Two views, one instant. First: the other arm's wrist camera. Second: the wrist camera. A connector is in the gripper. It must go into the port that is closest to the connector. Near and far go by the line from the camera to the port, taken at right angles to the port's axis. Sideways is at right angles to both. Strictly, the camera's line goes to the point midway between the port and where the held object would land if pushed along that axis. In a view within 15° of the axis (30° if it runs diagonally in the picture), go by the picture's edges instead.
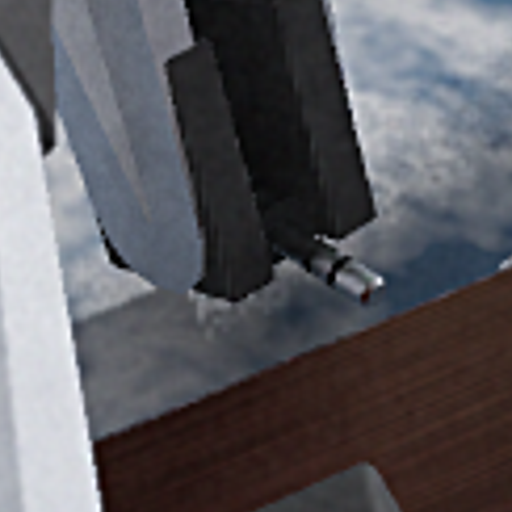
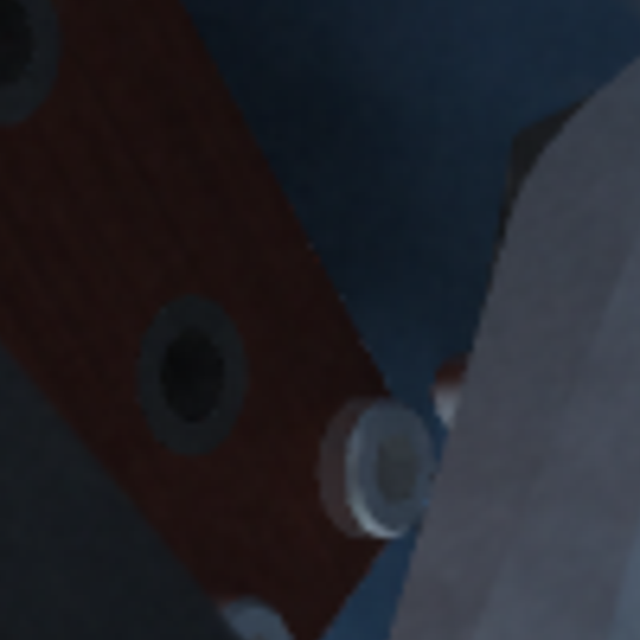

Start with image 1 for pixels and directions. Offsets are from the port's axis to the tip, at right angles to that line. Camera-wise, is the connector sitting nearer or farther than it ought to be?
farther
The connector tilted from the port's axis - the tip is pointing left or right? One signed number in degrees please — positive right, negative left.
13
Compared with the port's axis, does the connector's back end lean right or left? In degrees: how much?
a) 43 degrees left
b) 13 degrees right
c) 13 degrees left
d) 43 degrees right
c
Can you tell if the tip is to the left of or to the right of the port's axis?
right
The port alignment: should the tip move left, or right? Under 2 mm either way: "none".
none
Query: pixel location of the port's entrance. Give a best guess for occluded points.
[426, 374]
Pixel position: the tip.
[376, 295]
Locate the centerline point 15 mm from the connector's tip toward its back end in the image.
[272, 228]
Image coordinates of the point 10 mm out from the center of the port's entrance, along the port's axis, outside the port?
[369, 308]
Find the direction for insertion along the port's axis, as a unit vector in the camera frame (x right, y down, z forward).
[0.49, 0.63, -0.61]
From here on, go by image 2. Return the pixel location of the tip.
[452, 399]
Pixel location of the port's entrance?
[192, 375]
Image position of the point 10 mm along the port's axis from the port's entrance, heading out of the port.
[381, 375]
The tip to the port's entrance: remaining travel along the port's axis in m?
0.012 m
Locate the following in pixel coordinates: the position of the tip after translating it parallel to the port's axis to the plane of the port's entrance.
[228, 399]
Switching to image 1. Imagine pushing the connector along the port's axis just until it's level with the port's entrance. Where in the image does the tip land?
[445, 373]
